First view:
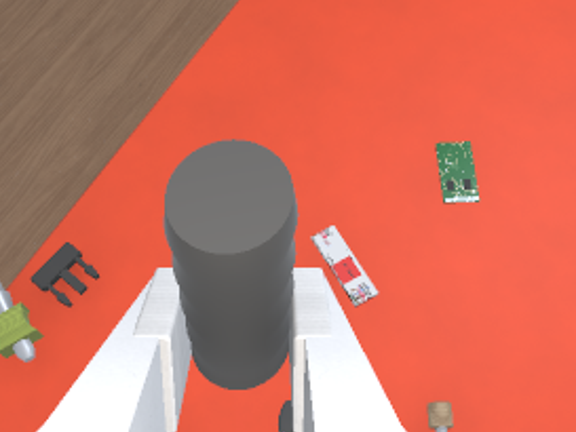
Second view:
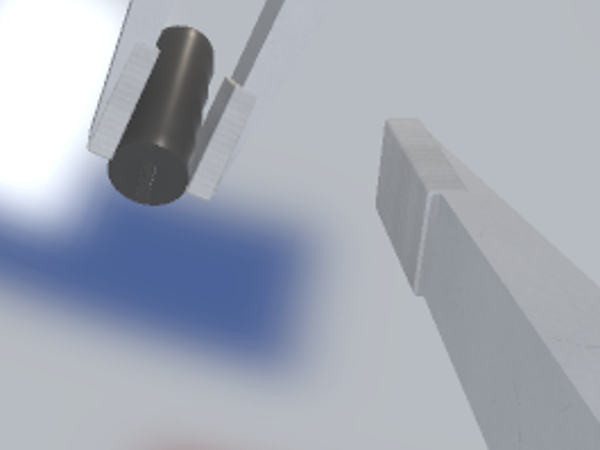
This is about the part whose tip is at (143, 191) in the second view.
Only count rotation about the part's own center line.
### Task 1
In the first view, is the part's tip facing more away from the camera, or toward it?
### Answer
away
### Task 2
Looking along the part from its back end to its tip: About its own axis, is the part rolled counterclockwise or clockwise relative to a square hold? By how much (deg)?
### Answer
clockwise, 11.4°
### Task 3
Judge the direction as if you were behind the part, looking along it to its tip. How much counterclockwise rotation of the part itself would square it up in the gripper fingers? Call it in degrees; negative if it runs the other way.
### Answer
11.4
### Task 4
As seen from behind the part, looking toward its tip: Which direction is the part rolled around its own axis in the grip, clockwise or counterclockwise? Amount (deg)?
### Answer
clockwise, 11.4°
